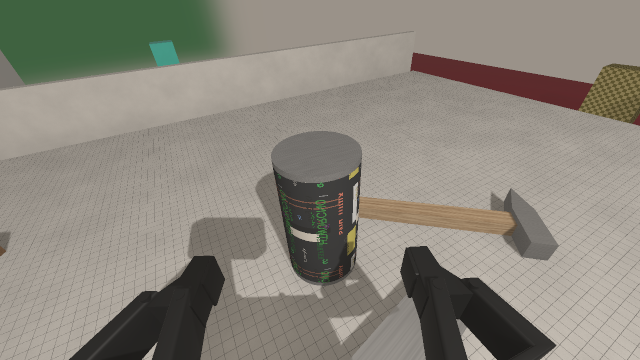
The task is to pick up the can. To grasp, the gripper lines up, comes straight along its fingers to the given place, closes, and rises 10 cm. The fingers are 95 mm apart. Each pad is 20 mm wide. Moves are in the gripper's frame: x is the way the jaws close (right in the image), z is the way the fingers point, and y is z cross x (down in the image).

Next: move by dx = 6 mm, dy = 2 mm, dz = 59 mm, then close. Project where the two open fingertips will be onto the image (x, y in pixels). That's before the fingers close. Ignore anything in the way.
(255, 197) and (387, 190)

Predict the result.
It slips out as the fingers close.
